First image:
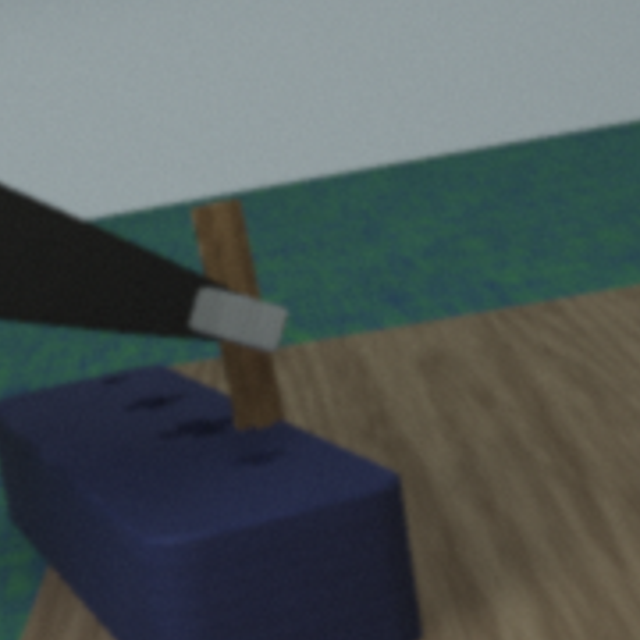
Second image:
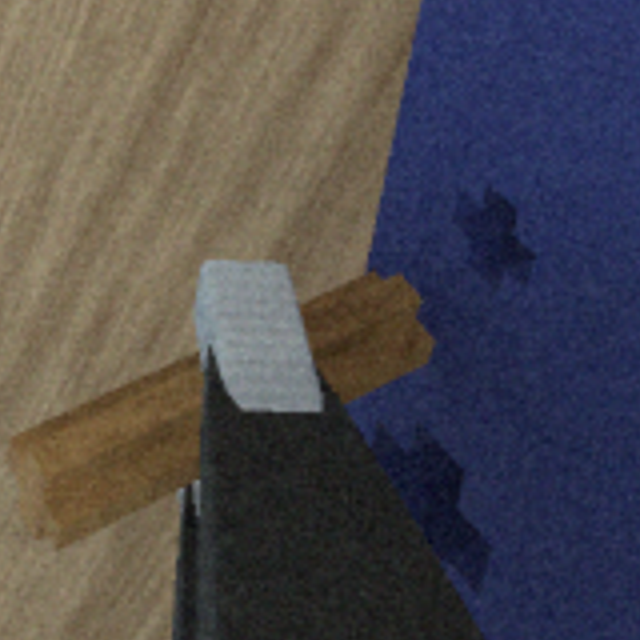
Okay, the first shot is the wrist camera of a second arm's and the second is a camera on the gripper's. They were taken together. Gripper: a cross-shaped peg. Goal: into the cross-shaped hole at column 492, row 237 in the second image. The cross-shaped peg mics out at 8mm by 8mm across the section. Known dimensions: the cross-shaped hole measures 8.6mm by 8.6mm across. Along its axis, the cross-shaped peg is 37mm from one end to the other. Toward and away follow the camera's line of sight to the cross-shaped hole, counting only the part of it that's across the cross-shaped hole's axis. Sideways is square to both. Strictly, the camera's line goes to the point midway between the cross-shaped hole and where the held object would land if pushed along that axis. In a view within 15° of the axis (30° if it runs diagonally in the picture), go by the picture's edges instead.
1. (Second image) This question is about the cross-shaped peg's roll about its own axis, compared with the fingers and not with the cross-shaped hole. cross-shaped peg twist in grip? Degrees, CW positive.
+7.9°
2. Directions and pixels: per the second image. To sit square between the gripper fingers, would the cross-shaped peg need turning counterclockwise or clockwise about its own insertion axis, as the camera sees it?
Counterclockwise
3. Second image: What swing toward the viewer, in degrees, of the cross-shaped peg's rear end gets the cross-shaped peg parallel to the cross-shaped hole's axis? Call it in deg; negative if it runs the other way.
1.9
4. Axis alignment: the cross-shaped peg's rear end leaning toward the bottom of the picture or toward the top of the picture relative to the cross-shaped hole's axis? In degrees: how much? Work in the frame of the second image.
Down, 2.4 degrees
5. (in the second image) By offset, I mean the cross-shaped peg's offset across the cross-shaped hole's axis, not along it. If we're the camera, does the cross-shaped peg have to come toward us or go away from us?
toward us
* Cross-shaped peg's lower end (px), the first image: (260, 423)
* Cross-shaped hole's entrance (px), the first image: (256, 458)
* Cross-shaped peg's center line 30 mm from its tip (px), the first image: (224, 247)
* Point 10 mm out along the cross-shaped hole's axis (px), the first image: (245, 397)
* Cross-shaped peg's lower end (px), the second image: (400, 315)
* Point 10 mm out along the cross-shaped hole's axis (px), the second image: (401, 274)
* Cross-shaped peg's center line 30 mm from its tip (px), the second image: (113, 454)
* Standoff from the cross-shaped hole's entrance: 2.4 mm
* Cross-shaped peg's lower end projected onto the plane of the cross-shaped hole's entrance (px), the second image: (420, 307)
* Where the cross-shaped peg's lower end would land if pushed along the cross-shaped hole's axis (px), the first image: (262, 437)
